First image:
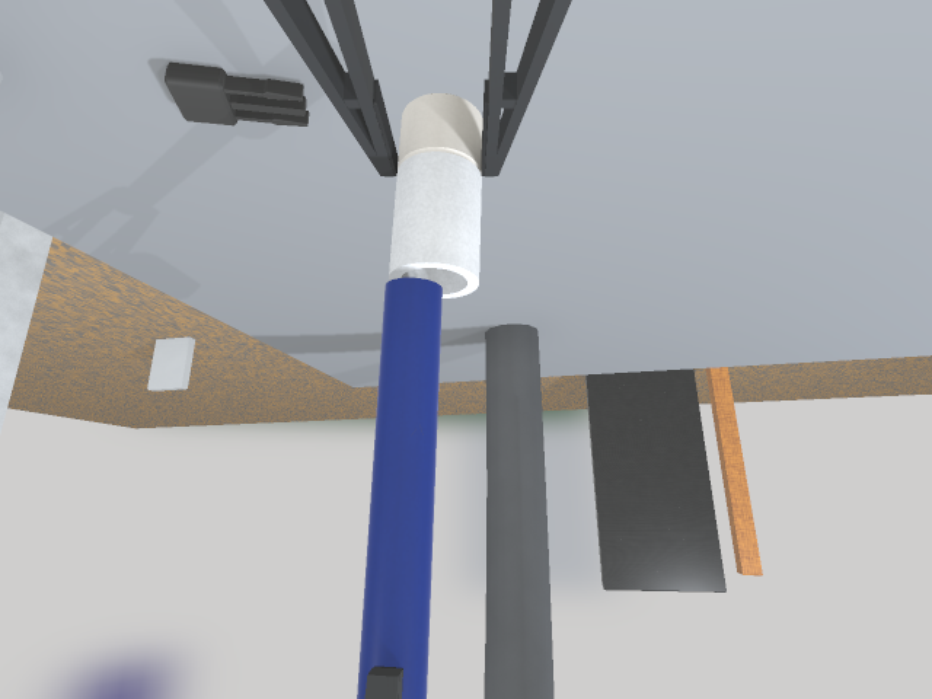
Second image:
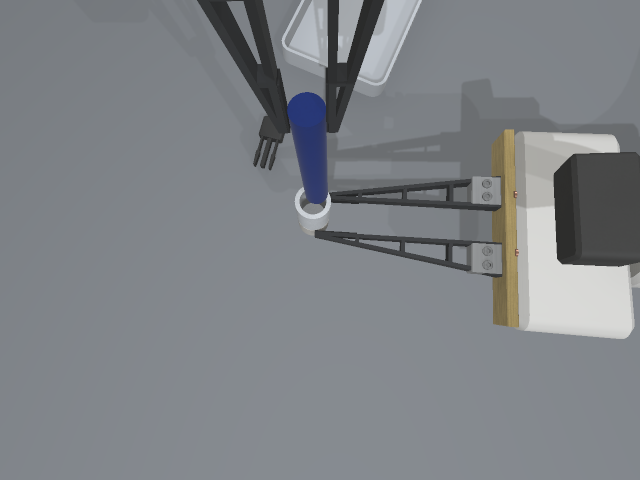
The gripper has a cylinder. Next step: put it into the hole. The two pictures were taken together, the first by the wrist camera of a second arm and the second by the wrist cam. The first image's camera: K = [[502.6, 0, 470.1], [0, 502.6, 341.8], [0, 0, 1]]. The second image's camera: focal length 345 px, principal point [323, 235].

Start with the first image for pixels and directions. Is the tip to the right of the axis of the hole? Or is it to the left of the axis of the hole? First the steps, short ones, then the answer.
Tip at [414, 288], hole at [434, 282]
Gap along the axis ≈ 2.2 mm
Pushed straight in, it lands at [414, 278]
Its miss has a component of 19.7 px to the left
Scale that way ≈ 4.55 px/mm
Offset = 19.7 / 4.55 = 4.3 mm
=> left

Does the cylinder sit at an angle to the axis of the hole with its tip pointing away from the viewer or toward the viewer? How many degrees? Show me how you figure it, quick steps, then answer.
If it were straight, the cylinder would be seen about 68° from end-on
It's seen about 70° from end-on
Its tail end leans 70 - 68 = 2° away from the viewer, so its tip points toward the viewer
=> 2° toward
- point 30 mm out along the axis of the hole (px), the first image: [426, 417]
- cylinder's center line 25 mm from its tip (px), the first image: [407, 402]
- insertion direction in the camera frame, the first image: [0.03, -0.96, 0.28]
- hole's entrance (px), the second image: [312, 201]
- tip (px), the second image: [316, 193]
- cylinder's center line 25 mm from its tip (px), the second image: [314, 175]
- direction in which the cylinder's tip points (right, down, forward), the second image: [0.02, 0.21, 0.98]
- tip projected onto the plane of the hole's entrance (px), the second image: [316, 194]
